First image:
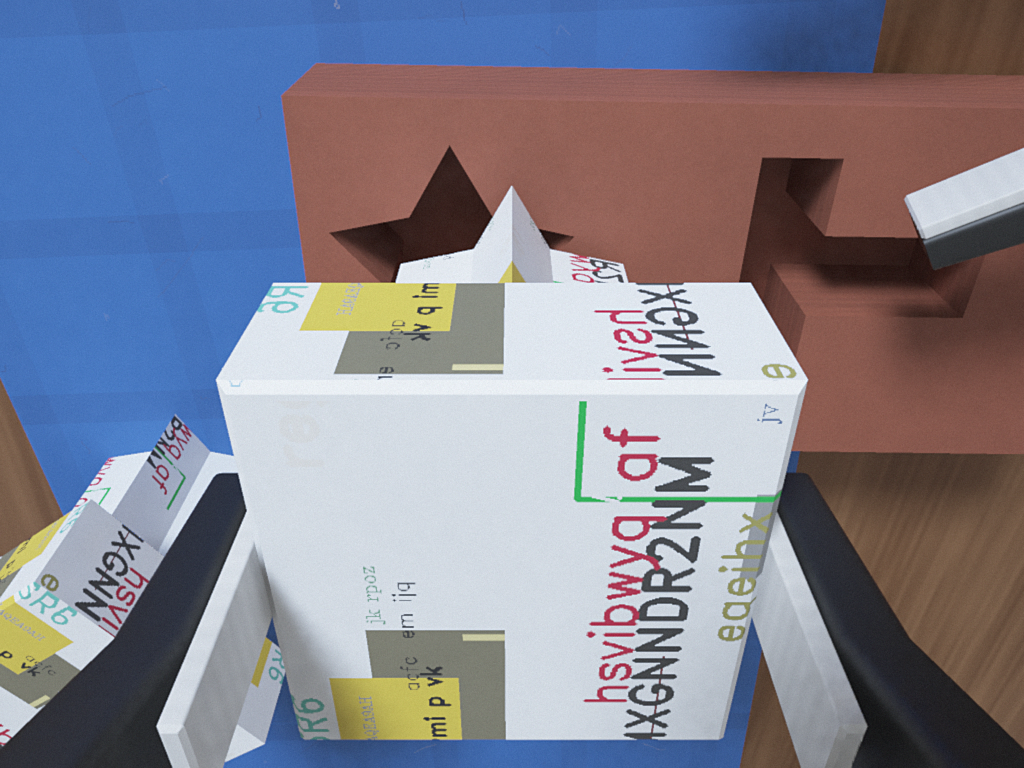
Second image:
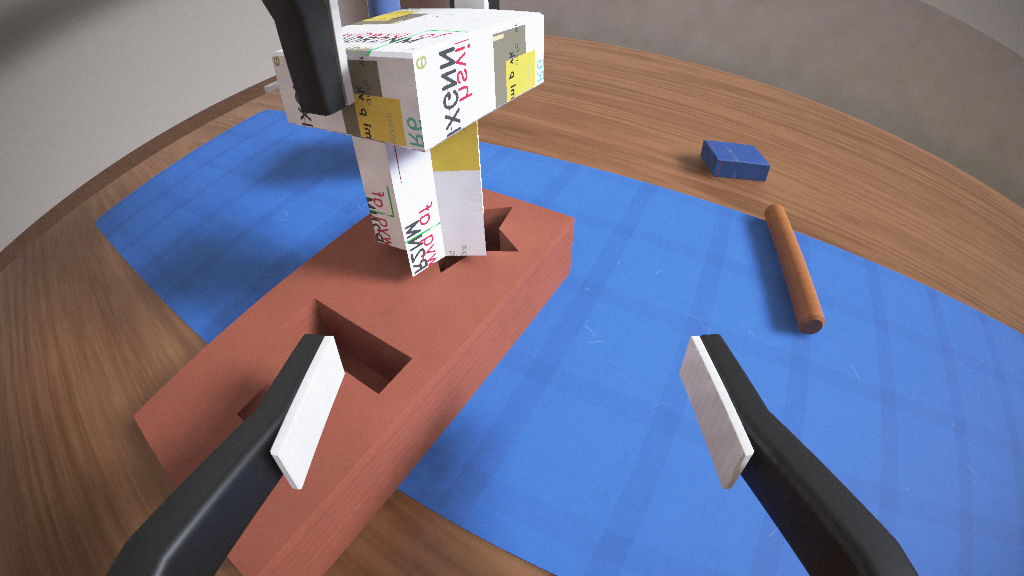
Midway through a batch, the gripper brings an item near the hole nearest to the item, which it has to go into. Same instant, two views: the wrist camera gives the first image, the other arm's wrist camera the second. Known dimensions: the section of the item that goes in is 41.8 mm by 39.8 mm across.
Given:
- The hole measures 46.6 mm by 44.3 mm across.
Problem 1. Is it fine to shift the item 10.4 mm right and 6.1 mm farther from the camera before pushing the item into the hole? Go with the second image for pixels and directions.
Yes. It's already straight, so go ahead.
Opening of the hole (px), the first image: (452,271)
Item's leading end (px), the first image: (511,296)
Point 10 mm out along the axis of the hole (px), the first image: (449,294)
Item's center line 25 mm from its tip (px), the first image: (511,363)
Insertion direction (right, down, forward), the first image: [0.00, -0.54, 0.84]
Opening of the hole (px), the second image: (463,230)
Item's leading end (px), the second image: (436,236)
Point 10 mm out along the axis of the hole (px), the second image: (461,208)
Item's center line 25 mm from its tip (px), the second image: (426,176)
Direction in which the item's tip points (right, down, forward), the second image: [0.02, 0.72, 0.70]
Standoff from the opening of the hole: 3.6 mm
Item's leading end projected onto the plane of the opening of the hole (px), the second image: (437,244)
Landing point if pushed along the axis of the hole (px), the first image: (511,288)
